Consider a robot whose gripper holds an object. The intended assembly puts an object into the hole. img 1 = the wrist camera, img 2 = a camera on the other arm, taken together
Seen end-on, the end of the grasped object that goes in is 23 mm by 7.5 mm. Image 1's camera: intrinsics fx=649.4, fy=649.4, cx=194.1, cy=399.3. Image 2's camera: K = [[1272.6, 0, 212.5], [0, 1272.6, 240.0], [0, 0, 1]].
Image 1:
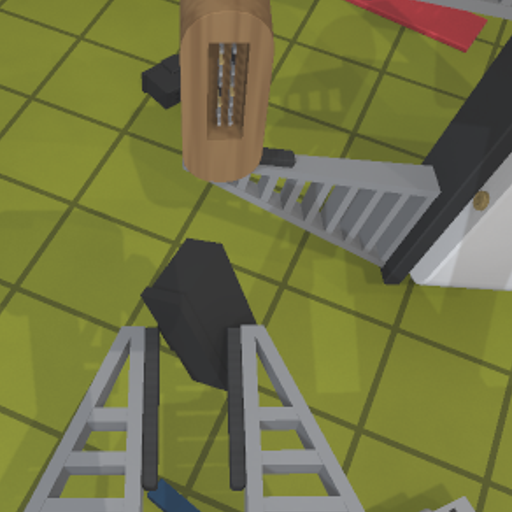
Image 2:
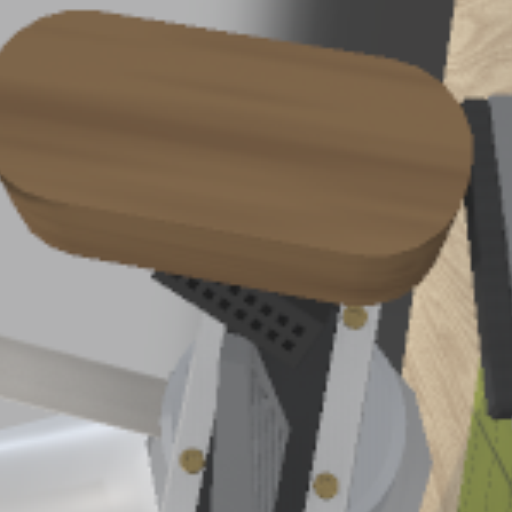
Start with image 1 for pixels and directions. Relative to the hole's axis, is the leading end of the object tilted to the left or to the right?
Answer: right

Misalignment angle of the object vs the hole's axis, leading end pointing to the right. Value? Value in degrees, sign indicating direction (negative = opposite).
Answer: 31

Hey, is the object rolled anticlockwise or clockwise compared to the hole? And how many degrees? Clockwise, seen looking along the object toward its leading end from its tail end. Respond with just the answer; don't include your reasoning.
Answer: 23° anticlockwise

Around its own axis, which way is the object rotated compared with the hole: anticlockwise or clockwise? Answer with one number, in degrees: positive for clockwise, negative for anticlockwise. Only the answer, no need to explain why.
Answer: -23

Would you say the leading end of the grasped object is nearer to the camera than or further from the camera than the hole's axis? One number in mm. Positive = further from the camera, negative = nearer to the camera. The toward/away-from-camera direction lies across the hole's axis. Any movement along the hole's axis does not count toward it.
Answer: 3.3

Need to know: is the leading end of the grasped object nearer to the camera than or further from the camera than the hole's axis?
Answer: further

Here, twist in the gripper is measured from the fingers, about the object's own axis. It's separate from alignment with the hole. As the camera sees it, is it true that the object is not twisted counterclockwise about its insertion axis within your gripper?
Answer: No

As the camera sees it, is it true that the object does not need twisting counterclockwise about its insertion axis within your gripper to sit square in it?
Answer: Yes
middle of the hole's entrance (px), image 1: (226, 95)
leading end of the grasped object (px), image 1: (226, 285)
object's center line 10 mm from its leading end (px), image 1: (198, 327)
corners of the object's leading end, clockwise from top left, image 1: (187, 236), (223, 242), (260, 329), (229, 321)
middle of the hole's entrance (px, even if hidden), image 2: (191, 189)
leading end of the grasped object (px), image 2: (237, 302)
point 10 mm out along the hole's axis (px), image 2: (196, 222)
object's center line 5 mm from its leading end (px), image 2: (242, 292)
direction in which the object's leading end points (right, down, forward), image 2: [-0.16, 0.22, -0.96]
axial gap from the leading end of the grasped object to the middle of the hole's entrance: 44.9 mm
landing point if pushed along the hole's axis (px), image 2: (229, 181)
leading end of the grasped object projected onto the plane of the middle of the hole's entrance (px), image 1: (218, 109)

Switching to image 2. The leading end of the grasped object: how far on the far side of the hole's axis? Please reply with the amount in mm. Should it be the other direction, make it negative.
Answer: 0.4
